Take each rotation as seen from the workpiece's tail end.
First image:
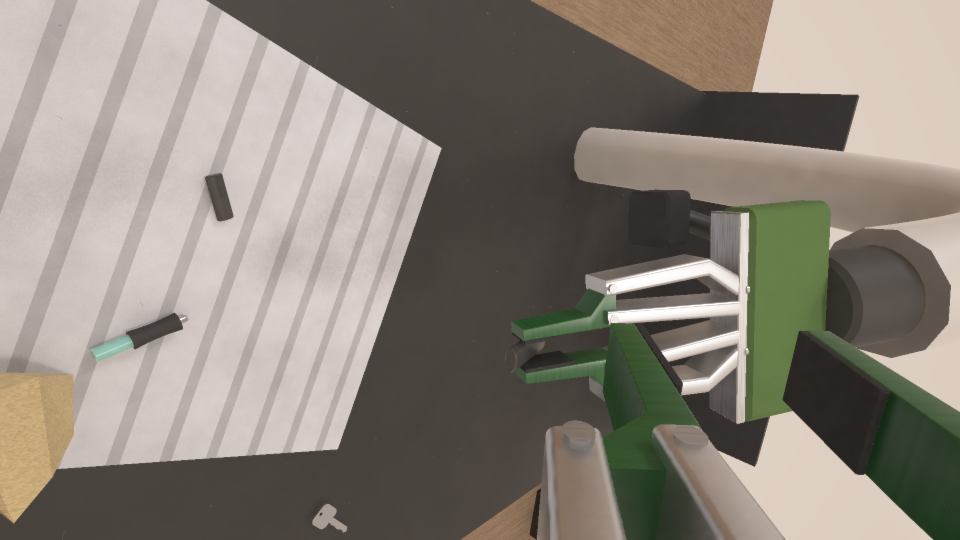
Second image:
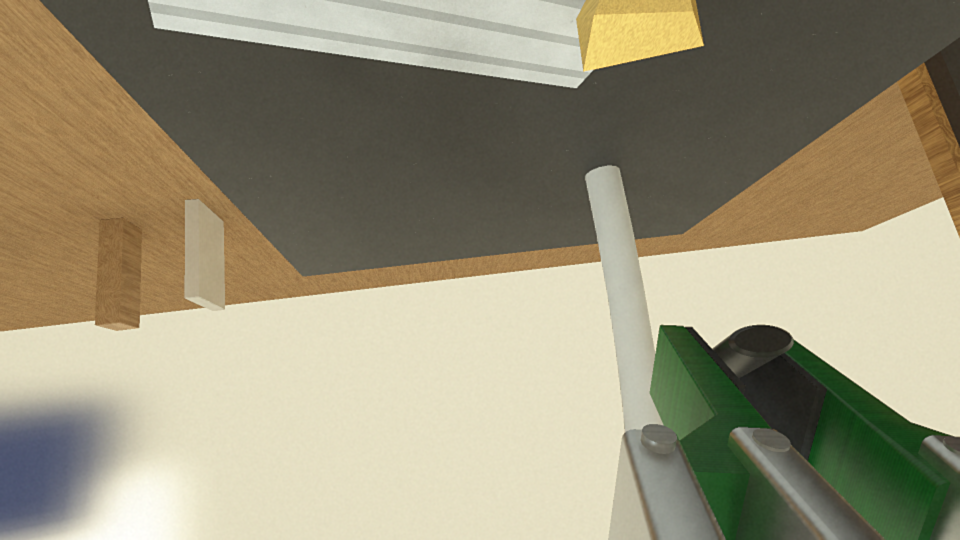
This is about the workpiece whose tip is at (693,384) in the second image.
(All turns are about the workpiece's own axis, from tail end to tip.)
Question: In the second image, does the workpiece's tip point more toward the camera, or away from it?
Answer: Away
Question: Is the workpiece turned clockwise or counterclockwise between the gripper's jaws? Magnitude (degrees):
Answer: Counterclockwise, 8 deg
